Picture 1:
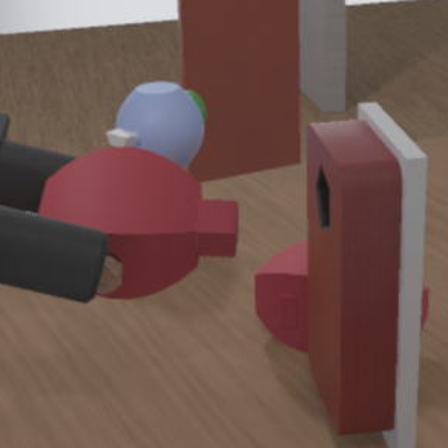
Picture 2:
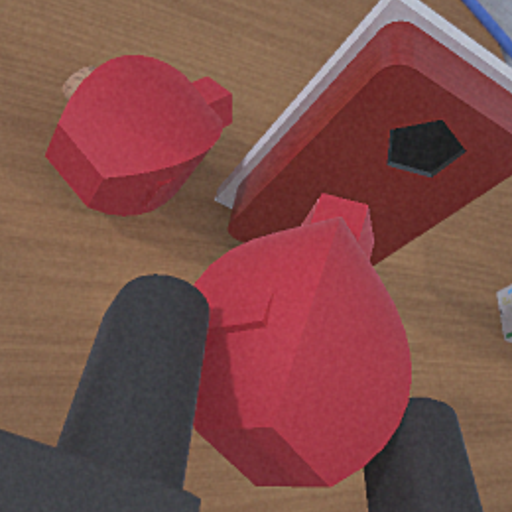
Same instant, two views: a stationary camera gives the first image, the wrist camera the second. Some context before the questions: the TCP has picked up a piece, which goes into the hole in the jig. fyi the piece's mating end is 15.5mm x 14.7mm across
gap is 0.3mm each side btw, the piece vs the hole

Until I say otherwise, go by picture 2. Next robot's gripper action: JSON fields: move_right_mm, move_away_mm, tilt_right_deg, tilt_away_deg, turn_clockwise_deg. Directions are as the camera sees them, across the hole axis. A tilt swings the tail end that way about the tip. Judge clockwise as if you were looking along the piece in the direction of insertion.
{"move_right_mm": 16.8, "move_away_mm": -0.7, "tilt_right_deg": 8, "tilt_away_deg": 9, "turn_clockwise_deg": -25}
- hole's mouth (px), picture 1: (323, 200)
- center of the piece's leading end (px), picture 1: (237, 227)
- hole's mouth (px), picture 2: (423, 149)
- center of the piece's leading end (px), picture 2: (340, 221)
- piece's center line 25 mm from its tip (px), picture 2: (310, 314)
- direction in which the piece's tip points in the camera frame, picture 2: [0.26, -0.68, 0.68]
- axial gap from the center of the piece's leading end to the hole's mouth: 20.6 mm
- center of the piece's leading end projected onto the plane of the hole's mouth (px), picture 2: (347, 150)
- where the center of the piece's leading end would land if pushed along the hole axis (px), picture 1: (313, 220)

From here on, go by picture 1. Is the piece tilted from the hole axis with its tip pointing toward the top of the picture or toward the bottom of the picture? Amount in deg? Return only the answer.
7° down

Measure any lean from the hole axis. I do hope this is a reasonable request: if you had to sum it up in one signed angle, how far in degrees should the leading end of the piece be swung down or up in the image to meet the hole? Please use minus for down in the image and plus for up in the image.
+7°
